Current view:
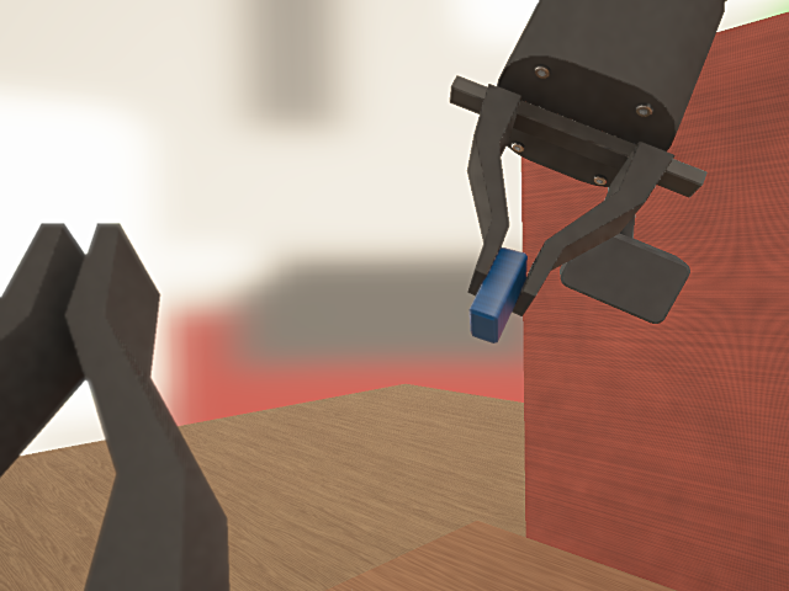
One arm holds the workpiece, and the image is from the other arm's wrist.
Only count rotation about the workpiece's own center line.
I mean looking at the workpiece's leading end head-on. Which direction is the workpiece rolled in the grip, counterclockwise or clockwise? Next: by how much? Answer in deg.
Counterclockwise, 14 degrees
